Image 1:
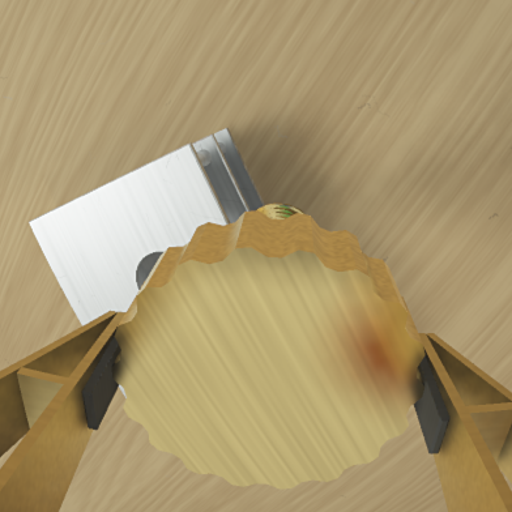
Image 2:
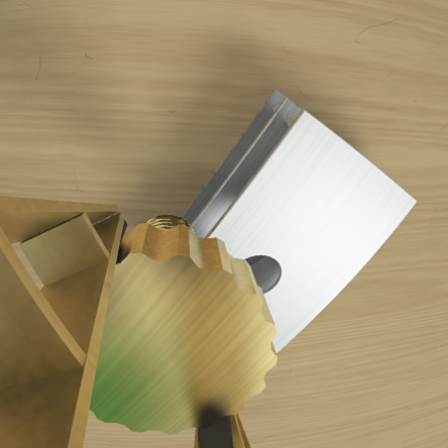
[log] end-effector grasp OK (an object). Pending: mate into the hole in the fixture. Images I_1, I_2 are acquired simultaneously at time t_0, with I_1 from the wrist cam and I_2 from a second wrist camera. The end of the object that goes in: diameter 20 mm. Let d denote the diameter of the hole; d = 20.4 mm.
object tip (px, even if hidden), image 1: x=278, y=237
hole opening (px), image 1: x=166, y=283
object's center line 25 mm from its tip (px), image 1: x=275, y=279
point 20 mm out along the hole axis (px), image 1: x=136, y=312
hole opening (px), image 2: x=256, y=276
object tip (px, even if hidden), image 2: x=167, y=239
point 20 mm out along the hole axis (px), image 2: x=268, y=311
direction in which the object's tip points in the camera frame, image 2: [0.02, -0.15, 0.99]
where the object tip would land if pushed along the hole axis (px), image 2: x=167, y=235
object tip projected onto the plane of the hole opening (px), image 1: x=280, y=233

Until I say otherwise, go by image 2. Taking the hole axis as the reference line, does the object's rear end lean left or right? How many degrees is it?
left, 1°

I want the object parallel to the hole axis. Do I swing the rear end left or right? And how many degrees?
right, 1°

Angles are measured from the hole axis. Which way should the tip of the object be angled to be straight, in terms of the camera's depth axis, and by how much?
Toward the camera, 10°

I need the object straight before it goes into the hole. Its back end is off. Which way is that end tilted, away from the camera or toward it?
Toward the camera.

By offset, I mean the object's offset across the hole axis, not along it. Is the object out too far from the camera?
No

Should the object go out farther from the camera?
Yes

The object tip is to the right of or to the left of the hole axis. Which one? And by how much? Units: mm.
left, 28.4 mm

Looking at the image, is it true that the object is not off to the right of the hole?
Yes

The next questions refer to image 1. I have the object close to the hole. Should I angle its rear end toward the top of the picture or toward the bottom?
Top
